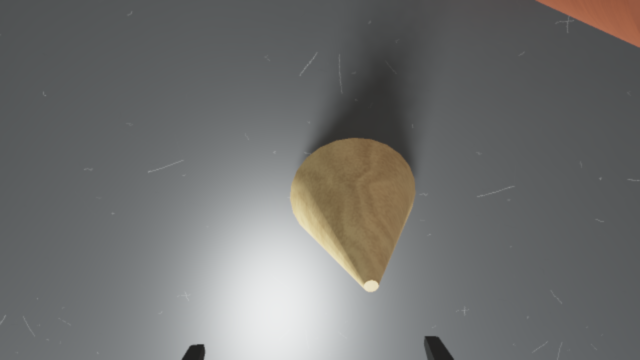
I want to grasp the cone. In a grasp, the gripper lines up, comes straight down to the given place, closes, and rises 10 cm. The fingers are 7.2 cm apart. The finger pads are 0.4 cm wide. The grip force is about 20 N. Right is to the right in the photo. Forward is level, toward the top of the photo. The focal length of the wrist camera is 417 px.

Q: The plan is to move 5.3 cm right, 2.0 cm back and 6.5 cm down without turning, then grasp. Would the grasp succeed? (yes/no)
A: no
